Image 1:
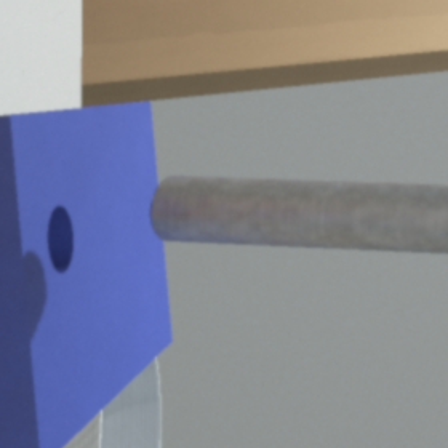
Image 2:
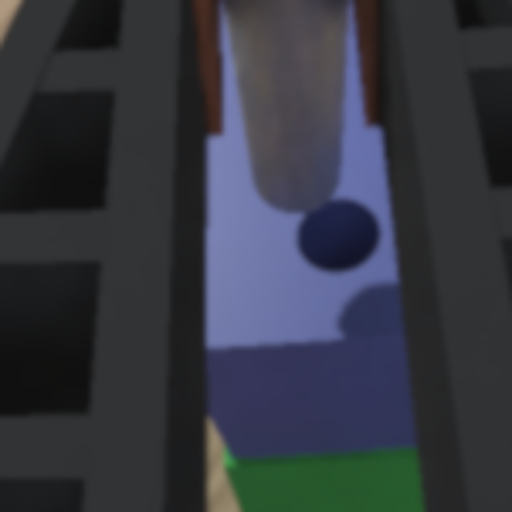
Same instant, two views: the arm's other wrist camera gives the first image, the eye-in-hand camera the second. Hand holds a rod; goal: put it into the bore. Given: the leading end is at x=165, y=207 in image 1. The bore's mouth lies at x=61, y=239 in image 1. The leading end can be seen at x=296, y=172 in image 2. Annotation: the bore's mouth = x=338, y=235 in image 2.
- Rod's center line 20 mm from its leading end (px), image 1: x=296, y=213
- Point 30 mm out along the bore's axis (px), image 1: x=274, y=214
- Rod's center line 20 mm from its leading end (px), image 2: x=293, y=116
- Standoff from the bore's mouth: 14.8 mm
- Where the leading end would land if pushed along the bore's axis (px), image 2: x=314, y=237
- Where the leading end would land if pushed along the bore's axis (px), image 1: x=59, y=219
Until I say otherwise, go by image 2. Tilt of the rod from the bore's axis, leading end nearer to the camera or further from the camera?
Further
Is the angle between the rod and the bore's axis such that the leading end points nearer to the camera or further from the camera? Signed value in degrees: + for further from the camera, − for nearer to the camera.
17
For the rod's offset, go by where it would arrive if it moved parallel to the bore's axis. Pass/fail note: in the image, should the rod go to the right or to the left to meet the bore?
To the right
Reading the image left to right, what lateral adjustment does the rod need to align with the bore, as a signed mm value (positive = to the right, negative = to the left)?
+2.7 mm
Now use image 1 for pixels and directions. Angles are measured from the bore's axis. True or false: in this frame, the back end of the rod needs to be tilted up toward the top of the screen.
True
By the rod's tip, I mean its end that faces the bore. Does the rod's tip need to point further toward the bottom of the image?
Yes
